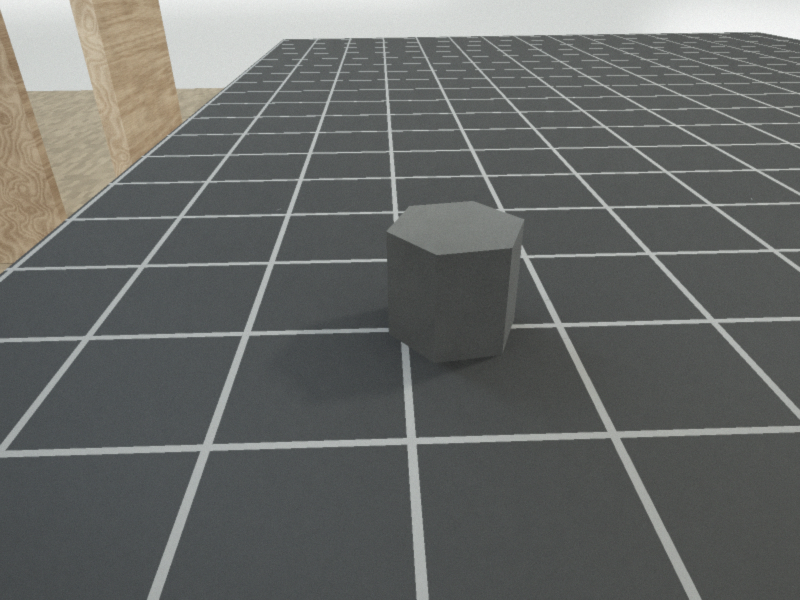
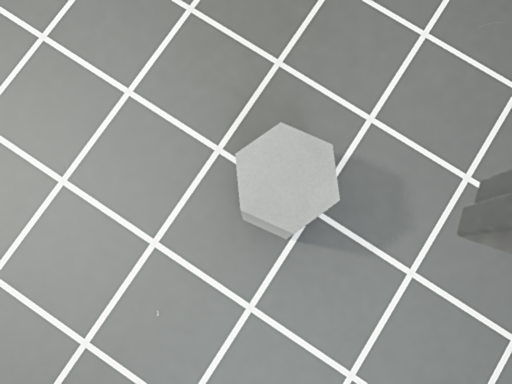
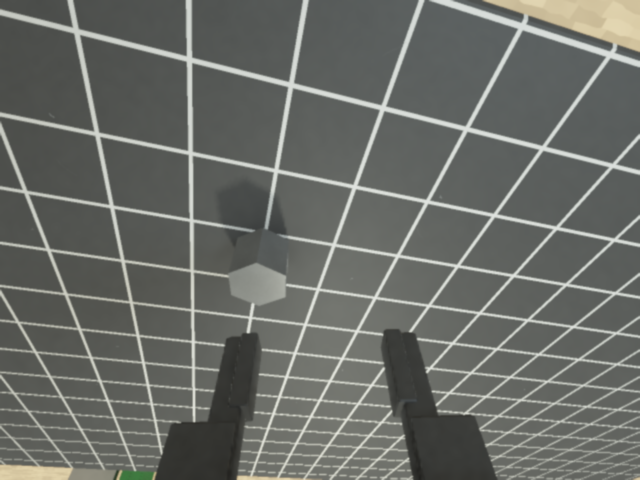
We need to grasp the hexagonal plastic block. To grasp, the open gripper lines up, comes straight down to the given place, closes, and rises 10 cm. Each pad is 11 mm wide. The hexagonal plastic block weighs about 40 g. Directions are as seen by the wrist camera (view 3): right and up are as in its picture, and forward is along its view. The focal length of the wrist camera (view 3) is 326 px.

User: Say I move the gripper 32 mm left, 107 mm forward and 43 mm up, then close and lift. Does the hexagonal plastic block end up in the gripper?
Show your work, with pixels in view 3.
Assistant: Open fingertips: [244, 240] and [313, 238]
Their height above the table: -2 mm
Way in: a finger hits the hexagonal plastic block at [236, 284].
Answer: No.
